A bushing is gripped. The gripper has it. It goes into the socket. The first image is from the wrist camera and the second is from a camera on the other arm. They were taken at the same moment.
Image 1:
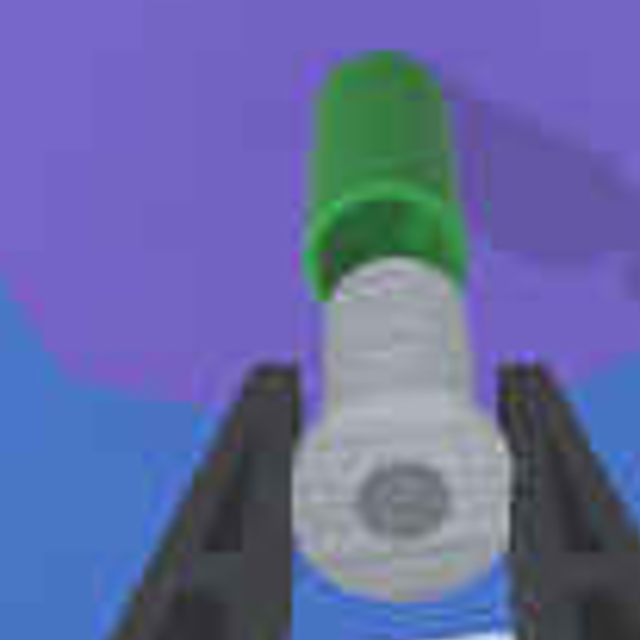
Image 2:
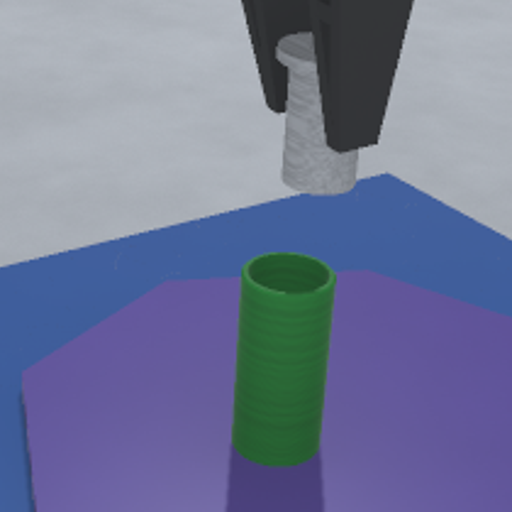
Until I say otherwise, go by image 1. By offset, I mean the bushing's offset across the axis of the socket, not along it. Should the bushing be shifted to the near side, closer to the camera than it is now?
No
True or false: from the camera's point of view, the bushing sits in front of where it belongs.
True
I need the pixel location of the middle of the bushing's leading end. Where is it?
(395, 322)
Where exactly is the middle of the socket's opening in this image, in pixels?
(386, 263)
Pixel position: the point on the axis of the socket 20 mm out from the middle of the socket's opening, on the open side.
(391, 379)
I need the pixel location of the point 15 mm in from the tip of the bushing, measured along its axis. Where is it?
(400, 426)
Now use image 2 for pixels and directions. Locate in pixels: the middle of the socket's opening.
(288, 272)
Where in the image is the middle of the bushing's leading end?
(318, 179)
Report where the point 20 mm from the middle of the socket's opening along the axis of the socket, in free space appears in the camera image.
(296, 170)
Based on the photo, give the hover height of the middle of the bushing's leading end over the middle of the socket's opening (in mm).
18
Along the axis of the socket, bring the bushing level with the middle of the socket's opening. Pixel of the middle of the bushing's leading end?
(310, 269)
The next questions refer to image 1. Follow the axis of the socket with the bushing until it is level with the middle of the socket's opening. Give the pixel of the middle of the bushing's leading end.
(391, 225)
